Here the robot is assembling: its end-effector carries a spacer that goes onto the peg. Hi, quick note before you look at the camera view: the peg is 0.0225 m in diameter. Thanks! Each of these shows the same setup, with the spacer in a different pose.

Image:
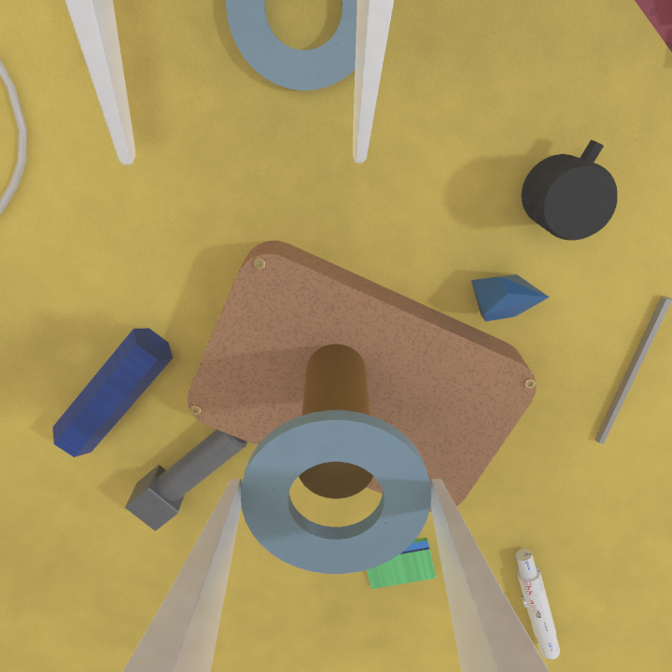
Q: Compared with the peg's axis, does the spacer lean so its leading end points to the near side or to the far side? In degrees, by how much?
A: 0.0 deg

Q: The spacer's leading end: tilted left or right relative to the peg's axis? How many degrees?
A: left, 0.2 deg
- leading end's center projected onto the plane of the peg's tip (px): [335, 463]

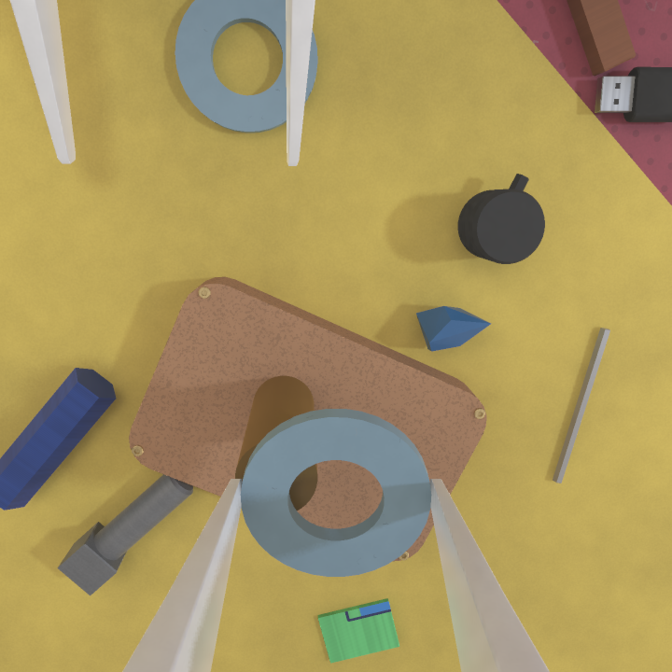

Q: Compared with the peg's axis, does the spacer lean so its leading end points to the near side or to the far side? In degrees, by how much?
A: near side, 8.1 deg

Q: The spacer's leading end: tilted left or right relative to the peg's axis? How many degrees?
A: right, 3.0 deg
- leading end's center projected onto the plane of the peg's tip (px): [335, 481]

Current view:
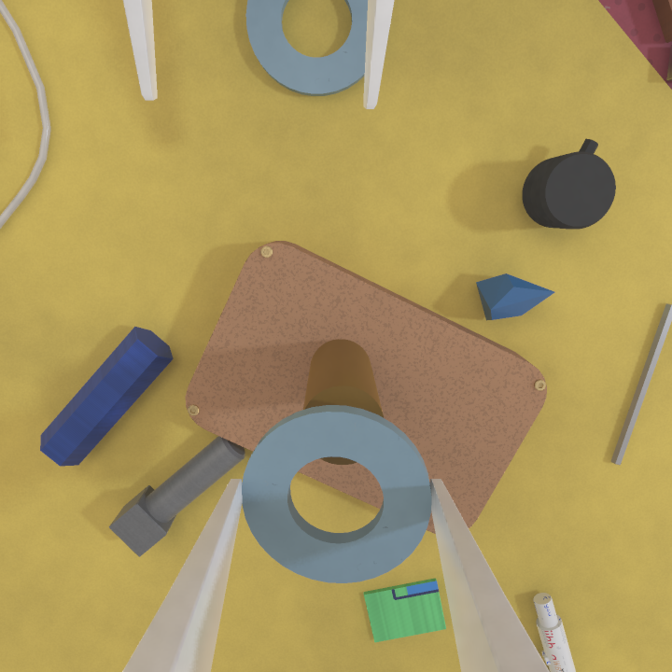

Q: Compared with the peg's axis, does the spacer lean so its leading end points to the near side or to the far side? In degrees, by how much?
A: near side, 3.1 deg

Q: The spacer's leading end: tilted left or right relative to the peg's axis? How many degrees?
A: right, 5.1 deg
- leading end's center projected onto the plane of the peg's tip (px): [336, 483]

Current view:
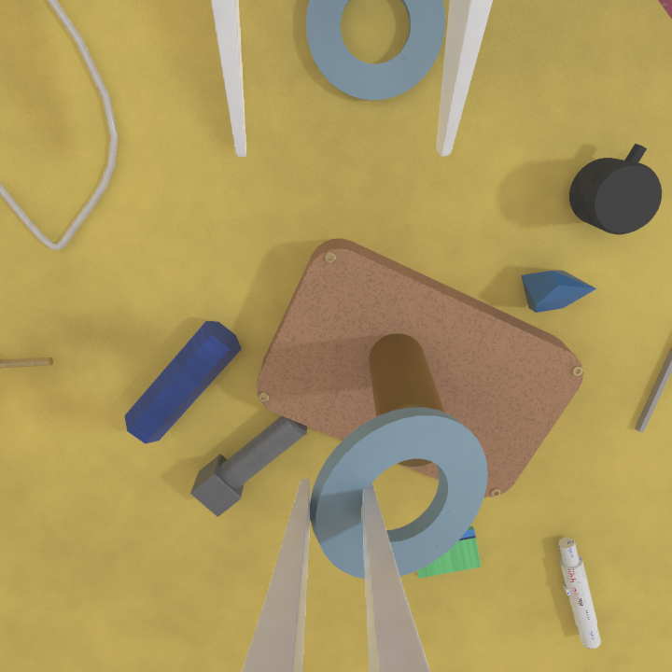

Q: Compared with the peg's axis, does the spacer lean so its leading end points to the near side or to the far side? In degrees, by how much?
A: near side, 4.7 deg

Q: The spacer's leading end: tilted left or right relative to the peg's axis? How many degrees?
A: left, 19.9 deg
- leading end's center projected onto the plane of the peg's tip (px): [388, 435]

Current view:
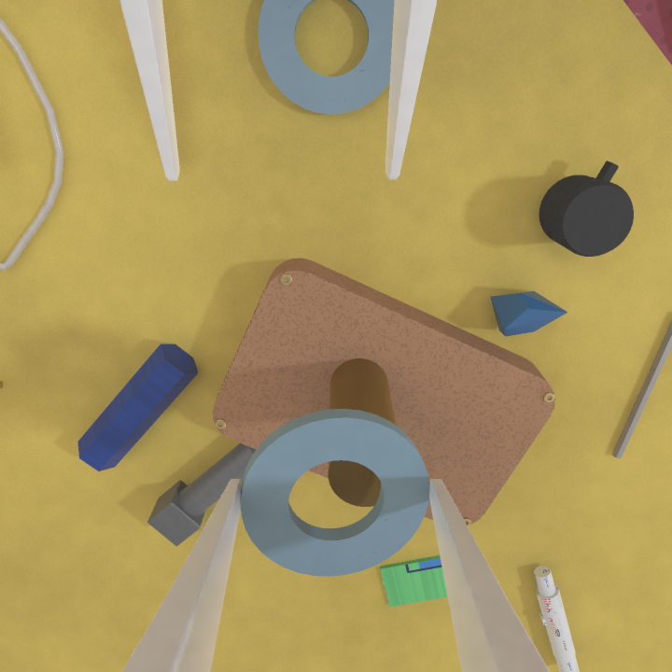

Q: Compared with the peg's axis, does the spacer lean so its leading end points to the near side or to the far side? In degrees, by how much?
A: near side, 1.1 deg

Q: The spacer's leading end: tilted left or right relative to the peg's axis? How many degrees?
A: left, 7.0 deg
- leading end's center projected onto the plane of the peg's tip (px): [334, 460]

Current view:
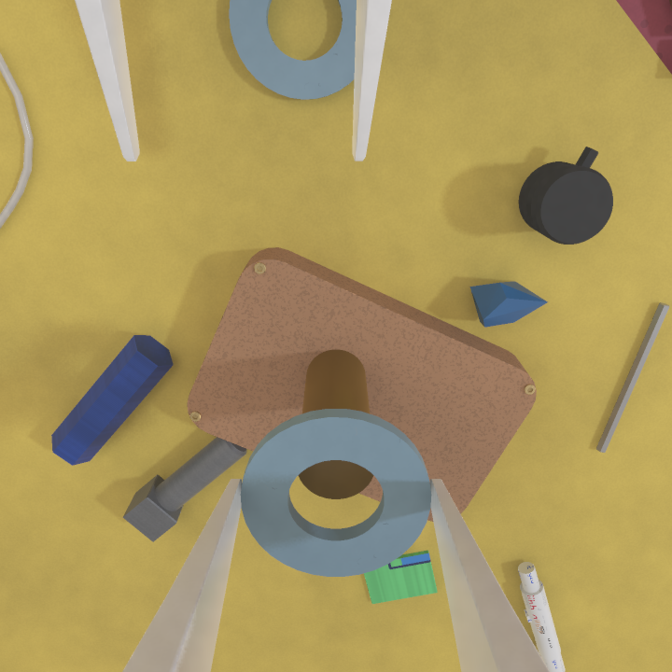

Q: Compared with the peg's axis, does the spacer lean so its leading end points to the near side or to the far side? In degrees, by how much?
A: 0.0 deg

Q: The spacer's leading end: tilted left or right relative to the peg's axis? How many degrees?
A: 0.0 deg
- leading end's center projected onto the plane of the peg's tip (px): [335, 466]

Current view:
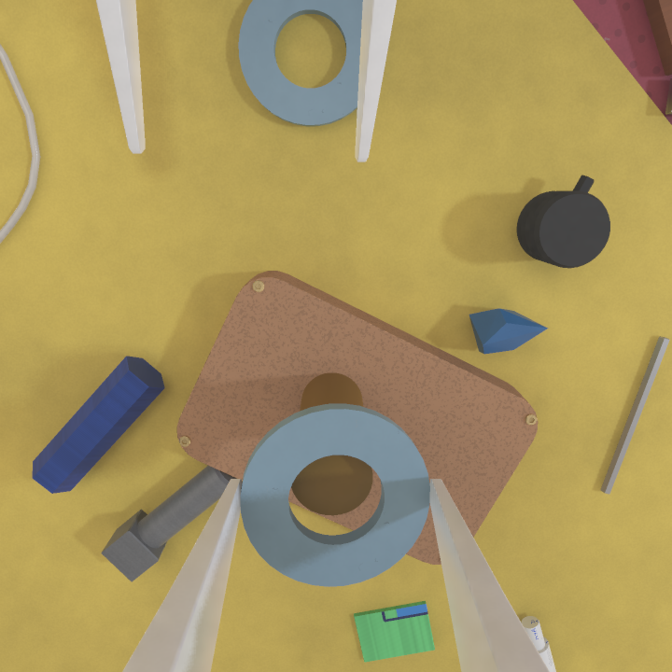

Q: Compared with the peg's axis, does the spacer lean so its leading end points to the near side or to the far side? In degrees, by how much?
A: far side, 2.3 deg

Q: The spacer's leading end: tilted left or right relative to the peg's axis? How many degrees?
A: left, 5.5 deg
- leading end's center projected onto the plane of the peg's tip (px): [334, 486]
